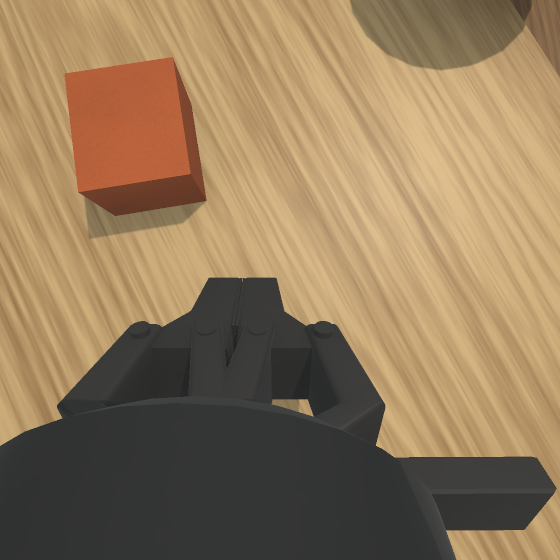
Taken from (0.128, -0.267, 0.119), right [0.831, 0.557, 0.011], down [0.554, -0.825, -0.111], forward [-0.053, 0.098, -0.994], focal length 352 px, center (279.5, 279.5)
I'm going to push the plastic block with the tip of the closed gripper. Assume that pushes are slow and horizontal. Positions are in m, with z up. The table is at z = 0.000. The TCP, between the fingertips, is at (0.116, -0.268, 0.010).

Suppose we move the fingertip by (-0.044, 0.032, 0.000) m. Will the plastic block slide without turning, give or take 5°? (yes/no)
no

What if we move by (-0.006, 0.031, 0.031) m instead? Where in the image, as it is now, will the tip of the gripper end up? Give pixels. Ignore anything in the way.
(284, 169)

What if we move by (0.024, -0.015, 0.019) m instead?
(283, 402)

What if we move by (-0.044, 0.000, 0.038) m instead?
(52, 174)
